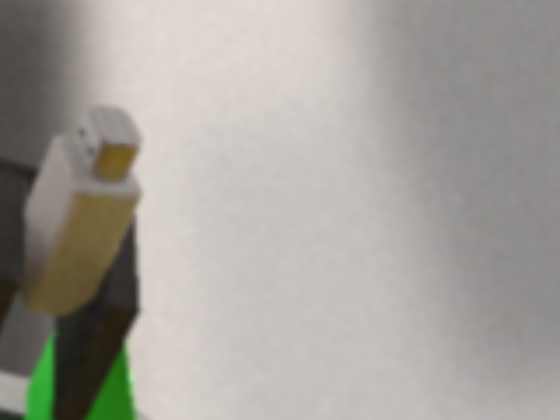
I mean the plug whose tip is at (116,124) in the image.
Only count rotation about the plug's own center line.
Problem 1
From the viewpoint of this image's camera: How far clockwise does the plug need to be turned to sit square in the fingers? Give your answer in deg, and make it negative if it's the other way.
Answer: 18
